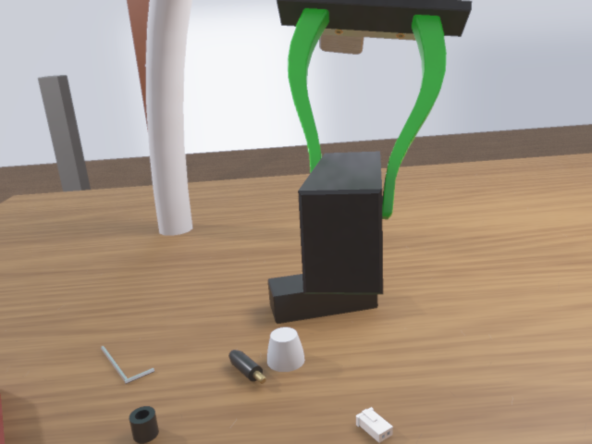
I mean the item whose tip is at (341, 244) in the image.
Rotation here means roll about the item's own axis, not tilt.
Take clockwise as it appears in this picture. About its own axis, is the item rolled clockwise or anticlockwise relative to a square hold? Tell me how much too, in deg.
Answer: Anticlockwise, 7 degrees
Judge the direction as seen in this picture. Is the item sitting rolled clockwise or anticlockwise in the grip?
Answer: Anticlockwise
